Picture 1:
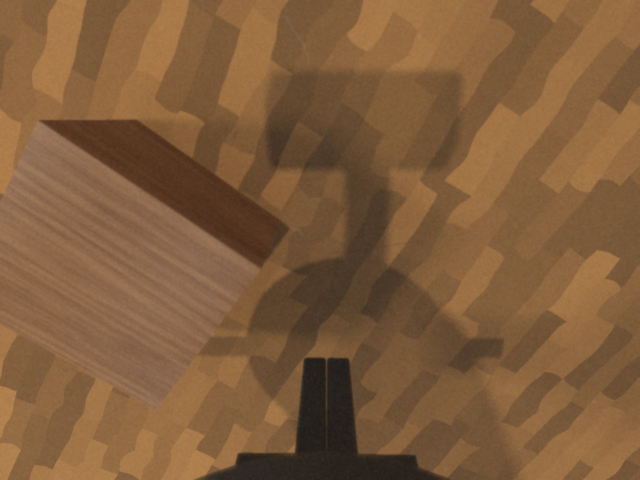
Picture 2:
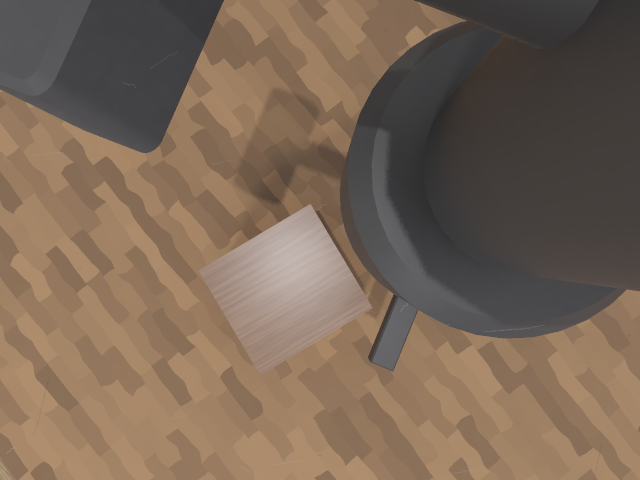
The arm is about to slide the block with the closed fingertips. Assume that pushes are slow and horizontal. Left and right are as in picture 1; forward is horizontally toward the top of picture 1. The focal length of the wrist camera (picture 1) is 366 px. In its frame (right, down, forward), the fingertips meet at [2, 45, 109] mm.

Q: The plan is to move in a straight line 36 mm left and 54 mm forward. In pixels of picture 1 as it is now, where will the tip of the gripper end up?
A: [186, 214]

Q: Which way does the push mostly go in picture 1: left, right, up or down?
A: up

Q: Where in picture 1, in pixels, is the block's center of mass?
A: [145, 253]

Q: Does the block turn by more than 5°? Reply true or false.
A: true
